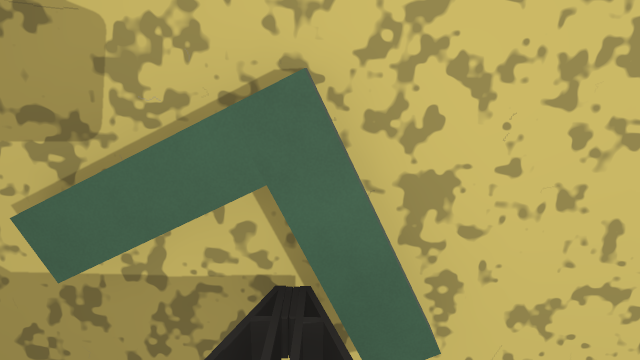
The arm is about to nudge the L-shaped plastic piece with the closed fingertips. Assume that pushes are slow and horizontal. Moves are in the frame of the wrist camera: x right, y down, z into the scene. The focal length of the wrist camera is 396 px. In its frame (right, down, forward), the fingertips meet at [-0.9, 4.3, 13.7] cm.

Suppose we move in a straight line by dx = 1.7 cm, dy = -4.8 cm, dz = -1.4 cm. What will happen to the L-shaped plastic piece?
It slides, and turns counterclockwise by about 35° (seen from above).
